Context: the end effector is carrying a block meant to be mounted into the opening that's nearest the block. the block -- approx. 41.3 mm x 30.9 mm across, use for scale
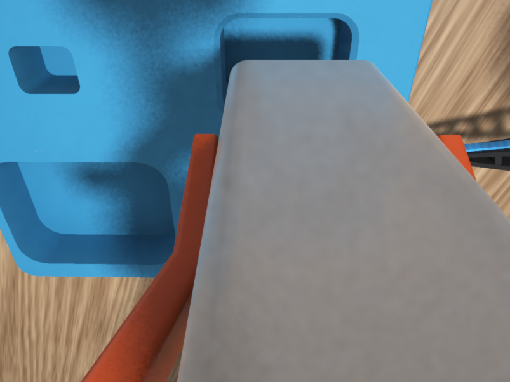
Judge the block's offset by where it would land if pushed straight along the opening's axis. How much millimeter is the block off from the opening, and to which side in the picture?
2.2 mm to the right
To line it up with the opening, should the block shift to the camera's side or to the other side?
the camera's side
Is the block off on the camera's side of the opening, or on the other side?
the other side
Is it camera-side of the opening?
No.
